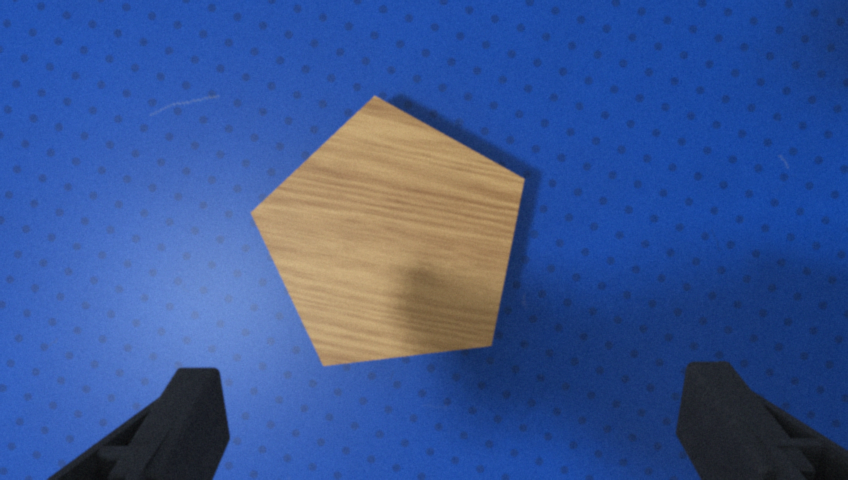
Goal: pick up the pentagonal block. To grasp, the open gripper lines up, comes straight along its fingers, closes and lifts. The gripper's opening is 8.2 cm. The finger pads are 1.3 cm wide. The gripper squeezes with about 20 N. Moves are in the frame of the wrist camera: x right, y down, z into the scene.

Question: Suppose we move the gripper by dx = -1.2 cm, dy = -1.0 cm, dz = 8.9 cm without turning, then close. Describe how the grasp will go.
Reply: It's held firmly, and lifts cleanly.

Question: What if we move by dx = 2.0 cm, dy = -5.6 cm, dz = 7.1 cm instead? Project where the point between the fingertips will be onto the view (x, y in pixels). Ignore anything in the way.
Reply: [508, 150]

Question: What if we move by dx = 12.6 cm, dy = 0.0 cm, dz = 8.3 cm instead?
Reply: [846, 333]

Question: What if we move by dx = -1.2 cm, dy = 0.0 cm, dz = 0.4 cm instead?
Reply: [388, 396]

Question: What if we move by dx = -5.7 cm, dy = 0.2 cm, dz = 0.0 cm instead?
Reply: [136, 413]

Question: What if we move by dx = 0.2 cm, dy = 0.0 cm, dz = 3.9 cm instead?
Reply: [455, 360]

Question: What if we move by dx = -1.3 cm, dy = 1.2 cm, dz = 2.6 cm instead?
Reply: [387, 425]

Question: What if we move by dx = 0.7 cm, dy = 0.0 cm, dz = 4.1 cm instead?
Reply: [472, 358]

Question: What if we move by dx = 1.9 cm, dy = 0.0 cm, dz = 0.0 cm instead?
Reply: [559, 401]
